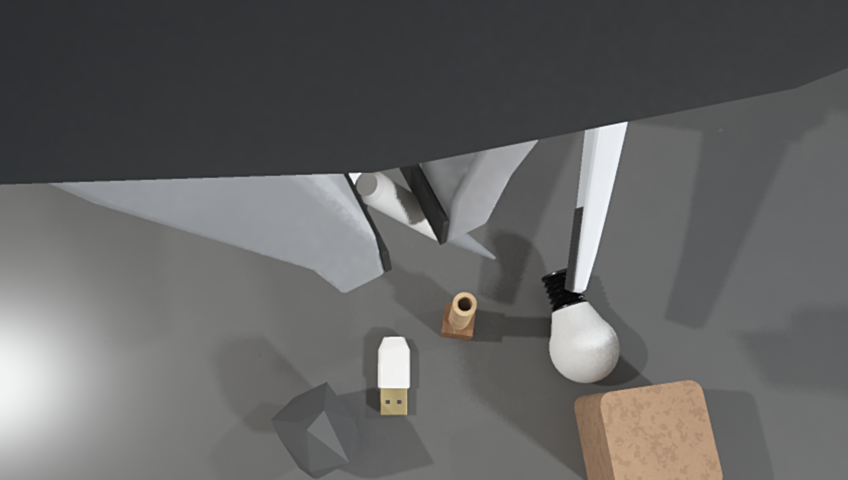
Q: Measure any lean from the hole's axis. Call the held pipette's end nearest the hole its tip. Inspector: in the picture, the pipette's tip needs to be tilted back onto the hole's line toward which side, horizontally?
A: Left

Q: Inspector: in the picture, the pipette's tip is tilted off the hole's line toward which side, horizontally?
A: Right

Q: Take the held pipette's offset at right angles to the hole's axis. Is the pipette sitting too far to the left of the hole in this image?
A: No

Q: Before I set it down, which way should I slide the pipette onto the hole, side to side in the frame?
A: Left

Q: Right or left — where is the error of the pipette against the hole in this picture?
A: Right

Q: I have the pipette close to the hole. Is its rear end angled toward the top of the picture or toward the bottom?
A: Bottom

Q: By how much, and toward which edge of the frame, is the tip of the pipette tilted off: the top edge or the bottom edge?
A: 1.8° toward the top edge
